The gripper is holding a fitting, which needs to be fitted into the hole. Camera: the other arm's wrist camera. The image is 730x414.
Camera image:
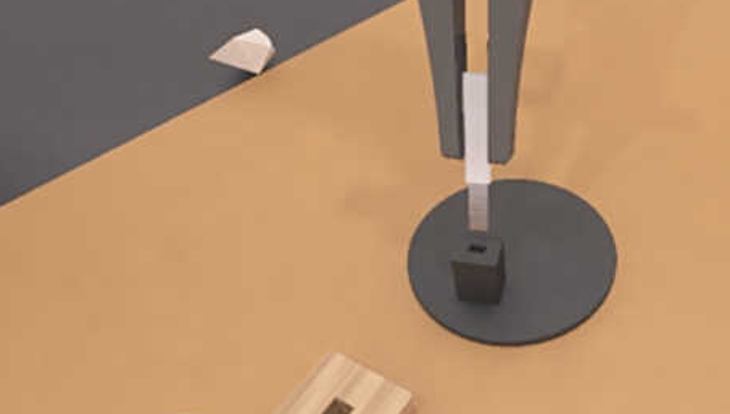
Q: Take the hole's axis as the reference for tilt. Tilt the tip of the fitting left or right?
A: Right

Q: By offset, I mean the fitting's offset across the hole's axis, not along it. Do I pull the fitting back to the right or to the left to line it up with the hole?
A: left

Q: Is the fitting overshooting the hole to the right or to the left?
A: right

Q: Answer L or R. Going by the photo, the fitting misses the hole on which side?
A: R

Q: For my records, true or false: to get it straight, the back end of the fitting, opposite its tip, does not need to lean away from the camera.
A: True
